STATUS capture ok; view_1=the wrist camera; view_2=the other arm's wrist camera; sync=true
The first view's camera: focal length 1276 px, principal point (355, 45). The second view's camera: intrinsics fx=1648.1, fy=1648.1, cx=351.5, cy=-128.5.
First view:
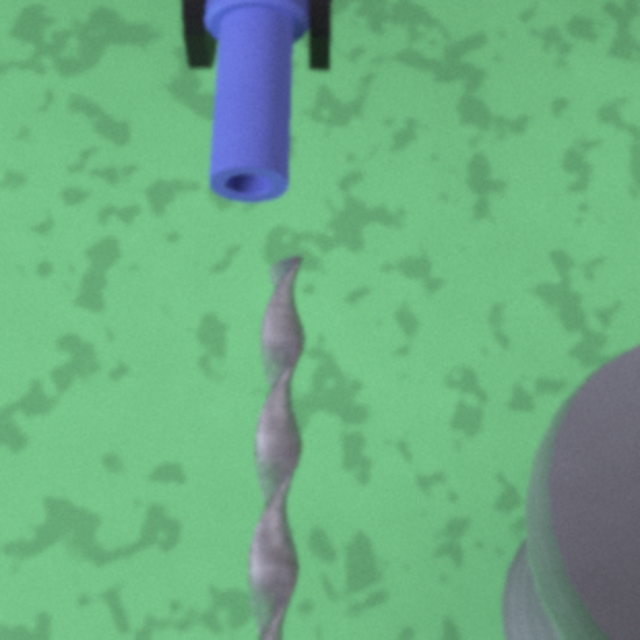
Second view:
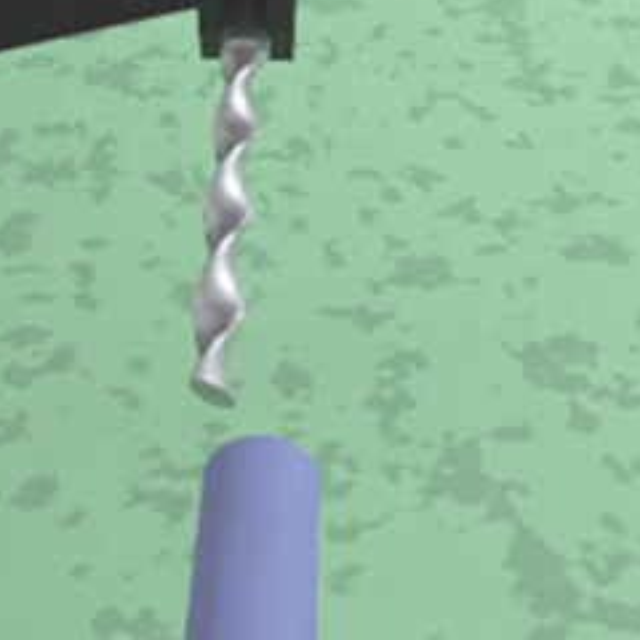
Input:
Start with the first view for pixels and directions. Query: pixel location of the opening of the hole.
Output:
(248, 185)

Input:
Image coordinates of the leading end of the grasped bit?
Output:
(285, 265)

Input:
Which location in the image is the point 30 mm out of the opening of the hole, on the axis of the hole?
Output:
(231, 533)

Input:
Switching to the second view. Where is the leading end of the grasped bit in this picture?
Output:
(211, 393)

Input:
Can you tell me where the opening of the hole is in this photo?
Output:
(261, 481)

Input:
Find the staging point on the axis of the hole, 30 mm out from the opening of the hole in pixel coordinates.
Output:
(278, 212)

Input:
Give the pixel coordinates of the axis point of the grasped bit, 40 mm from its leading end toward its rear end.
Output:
(246, 23)

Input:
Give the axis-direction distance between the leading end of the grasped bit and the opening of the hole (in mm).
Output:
8 mm

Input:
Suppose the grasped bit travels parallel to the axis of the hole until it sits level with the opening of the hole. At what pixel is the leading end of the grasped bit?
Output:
(202, 477)

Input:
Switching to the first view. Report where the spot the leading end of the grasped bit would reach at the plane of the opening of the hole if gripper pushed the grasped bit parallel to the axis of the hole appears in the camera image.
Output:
(288, 184)

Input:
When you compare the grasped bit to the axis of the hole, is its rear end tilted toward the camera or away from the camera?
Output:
toward

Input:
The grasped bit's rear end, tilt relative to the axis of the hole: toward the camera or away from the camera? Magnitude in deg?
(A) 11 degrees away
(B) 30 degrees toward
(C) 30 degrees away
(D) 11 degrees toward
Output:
D

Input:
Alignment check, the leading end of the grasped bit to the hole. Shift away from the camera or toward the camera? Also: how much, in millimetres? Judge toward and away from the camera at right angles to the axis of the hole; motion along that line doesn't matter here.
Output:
0 mm

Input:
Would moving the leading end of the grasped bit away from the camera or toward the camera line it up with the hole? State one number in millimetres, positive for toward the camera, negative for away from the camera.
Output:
0

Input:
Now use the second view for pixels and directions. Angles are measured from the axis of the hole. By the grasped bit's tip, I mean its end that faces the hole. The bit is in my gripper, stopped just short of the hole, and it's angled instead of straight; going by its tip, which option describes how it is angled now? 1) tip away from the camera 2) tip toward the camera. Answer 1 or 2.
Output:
1

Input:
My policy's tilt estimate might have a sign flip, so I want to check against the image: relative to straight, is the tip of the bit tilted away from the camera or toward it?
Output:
The tip is tilted away from the camera.
